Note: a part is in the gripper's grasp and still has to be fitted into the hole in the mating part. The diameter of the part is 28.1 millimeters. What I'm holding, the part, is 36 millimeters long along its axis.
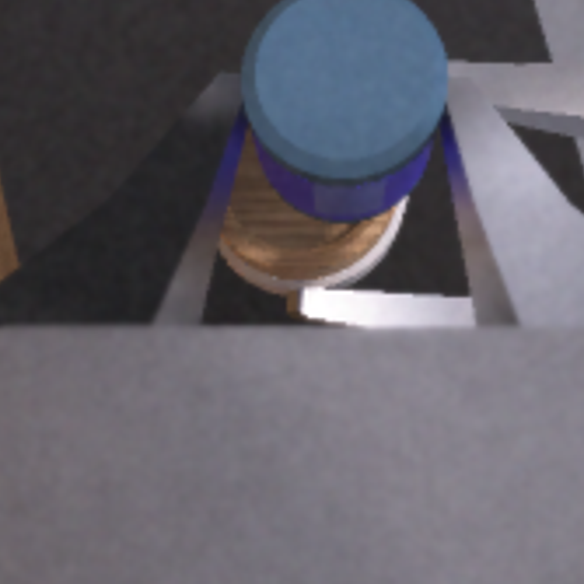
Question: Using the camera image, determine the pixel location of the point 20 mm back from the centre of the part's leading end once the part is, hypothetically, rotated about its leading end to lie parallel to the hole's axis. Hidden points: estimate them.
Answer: [345, 104]
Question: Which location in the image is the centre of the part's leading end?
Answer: [344, 138]
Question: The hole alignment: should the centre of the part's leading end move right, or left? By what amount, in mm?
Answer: left, 7.4 mm
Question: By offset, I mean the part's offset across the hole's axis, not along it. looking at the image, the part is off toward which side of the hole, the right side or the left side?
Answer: the right side
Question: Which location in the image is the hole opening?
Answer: [302, 165]
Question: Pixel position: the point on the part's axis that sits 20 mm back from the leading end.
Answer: [345, 103]
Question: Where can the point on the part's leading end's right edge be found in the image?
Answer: [417, 140]
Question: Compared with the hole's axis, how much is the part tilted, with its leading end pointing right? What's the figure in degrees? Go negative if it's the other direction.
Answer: 0
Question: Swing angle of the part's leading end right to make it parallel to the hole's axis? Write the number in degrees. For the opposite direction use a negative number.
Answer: 0
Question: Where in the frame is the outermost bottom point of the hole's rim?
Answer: [298, 248]
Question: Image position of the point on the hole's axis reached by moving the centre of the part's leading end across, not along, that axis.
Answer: [299, 137]
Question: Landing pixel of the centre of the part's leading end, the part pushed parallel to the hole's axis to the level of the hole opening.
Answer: [343, 166]
